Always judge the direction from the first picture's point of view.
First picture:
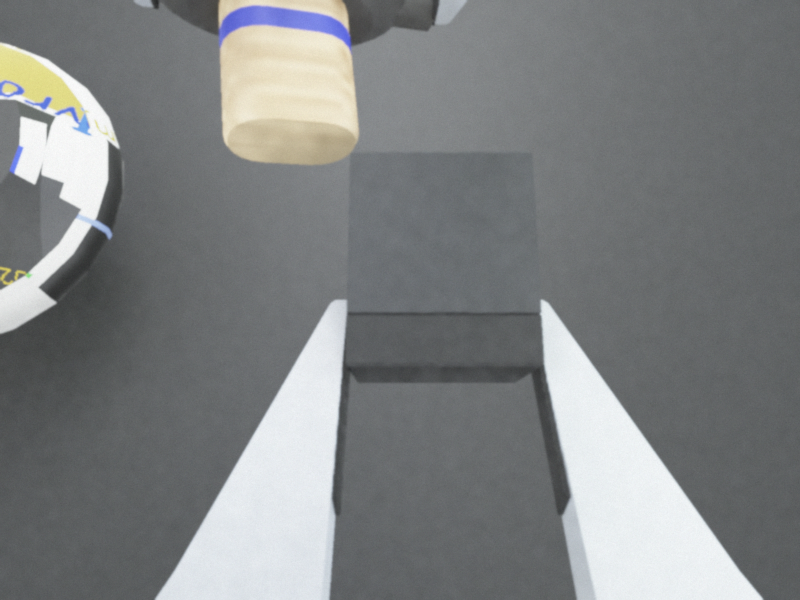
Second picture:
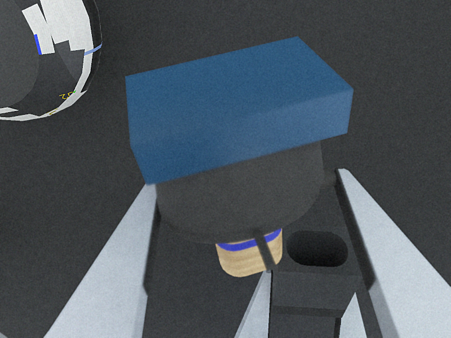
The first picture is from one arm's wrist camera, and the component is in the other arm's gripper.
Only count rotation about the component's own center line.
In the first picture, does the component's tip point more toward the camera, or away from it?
toward

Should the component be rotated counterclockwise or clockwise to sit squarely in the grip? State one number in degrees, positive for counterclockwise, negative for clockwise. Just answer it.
13
